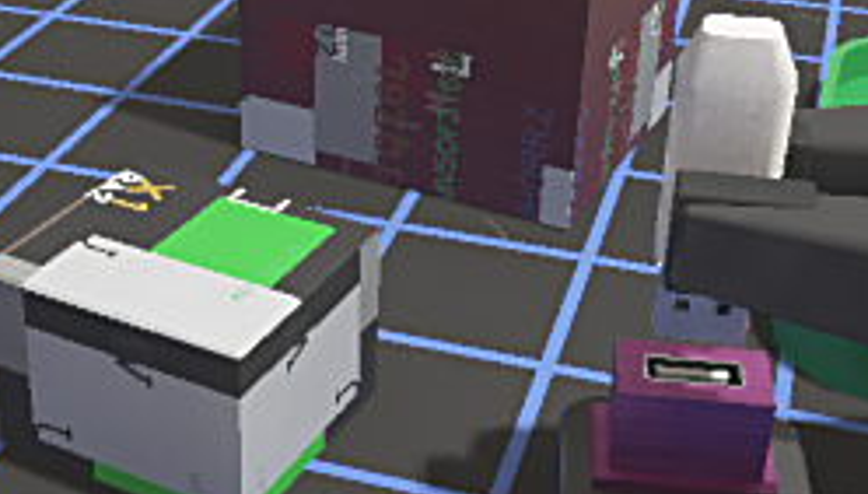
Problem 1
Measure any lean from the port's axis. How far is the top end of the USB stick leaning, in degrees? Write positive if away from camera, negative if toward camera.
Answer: -3.2°
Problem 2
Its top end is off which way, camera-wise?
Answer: Toward the camera.
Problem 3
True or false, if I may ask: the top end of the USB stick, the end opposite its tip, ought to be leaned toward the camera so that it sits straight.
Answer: False
